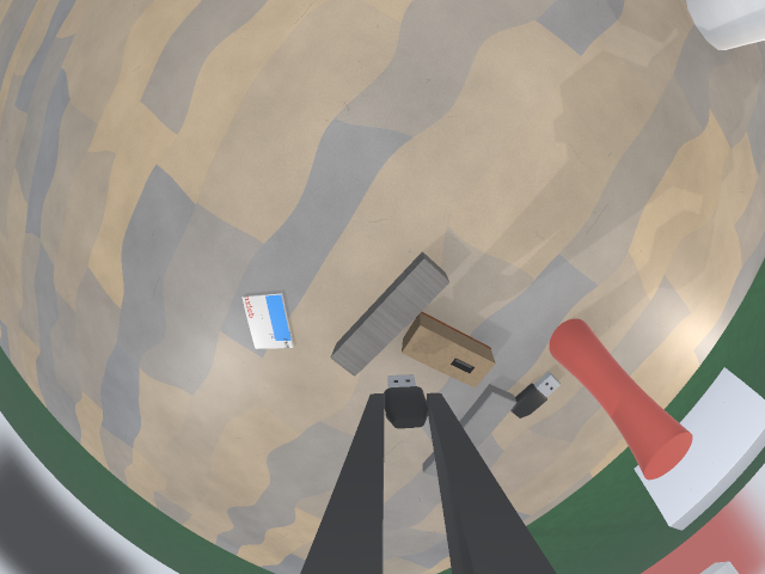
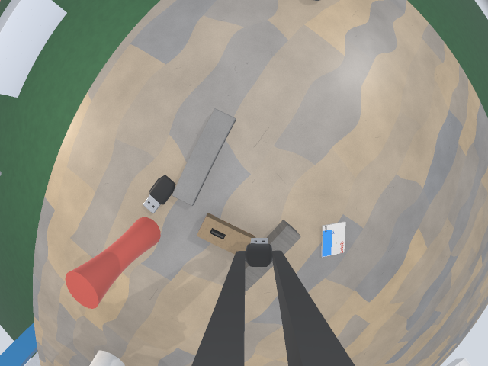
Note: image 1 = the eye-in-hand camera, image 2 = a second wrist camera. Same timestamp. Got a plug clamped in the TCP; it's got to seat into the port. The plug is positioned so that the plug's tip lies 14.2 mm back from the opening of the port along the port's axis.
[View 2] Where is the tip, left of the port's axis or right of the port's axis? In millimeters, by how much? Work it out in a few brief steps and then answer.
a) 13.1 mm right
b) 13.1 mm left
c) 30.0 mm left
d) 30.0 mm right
Tip at (259, 240), port at (217, 233)
Gap along the axis ≈ 14.2 mm
Pushed straight in, it lands at (256, 235)
Its miss has a component of 38.4 px right
Scale that way ≈ 1.28 px/mm
Offset = 38.4 / 1.28 = 30.0 mm
=> d

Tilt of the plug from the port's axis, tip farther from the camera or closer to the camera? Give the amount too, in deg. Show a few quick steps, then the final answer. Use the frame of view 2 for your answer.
Tip at (259, 240)
30 mm back along its center line: (258, 261)
If it were straight, that would be at (267, 256)
The difference has a component of 3.9 px farther from the camera
At about 1.51 px/mm, that's 3.9 / 1.51 = 2.6 mm
Its rear end leans asin(2.6 / 30) = 5° that way, so its tip points closer to the camera
=> 5° closer

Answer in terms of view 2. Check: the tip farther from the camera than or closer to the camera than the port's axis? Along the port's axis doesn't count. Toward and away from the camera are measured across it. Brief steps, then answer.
View 2: tip at (259, 240), port at (217, 233)
View 1: tip at (400, 378), port at (462, 365)
Let g be the gap along the axis, d the offset away from view 2's camera, and s the offset to the right in view 2
s ≈ 30.1 mm
In view 2 it looks 0.3 mm out along the axis: 0.28 g + 0.91 d - 0.31 s = 0.3
In view 1 it looks 0.9 mm out along the axis: 0.6 g - 0.8 d - 0.09 s = 0.9
Solving: g = 14.3 mm, d = 6.2 mm
=> Farther

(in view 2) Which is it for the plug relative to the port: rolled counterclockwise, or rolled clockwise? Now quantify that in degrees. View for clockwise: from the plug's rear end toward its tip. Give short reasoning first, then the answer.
Across its tip, its midline runs from (251, 240) to (267, 240)
Matched to the port, that would run from (252, 236) to (266, 244)
So it's rolled about 28° counterclockwise
=> 28° counterclockwise

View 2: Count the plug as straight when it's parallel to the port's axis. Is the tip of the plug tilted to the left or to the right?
The tip is tilted to the right.

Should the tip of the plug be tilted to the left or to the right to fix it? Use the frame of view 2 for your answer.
The tip should be tilted to the left.
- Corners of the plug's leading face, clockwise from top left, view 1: (387, 375), (413, 374), (413, 382), (387, 383)
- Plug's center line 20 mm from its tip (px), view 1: (405, 404)
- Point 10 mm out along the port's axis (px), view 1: (464, 378)
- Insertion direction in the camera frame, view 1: [0.09, -0.38, 0.92]
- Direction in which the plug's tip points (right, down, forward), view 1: [-0.07, -0.28, 0.96]
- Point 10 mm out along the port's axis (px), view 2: (217, 237)
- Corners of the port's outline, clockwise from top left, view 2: (212, 227), (226, 234), (223, 239), (209, 232)
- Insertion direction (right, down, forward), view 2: [-0.09, -0.05, 0.99]
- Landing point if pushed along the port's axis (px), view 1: (402, 361)

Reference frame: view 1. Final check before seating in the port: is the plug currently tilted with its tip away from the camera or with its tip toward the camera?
It is tilted with its tip 5° away from the camera.

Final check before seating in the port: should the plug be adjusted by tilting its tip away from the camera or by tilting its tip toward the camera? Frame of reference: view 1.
It should be adjusted by tilting its tip 5° toward the camera.
